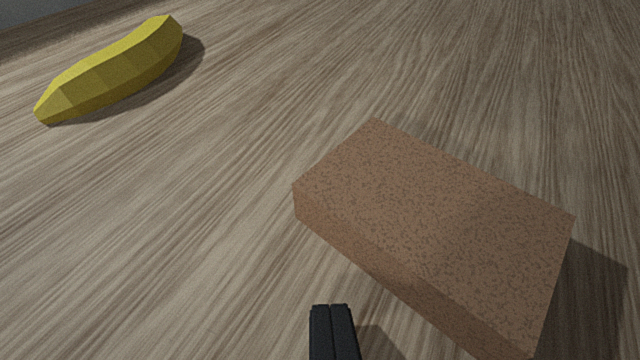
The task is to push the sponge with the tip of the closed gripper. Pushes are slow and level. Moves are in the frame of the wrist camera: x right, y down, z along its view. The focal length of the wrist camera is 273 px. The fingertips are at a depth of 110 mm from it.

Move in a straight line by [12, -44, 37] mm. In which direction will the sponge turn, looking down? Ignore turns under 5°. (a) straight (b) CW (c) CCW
b

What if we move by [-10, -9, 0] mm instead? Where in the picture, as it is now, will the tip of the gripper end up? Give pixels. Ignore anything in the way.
[303, 293]
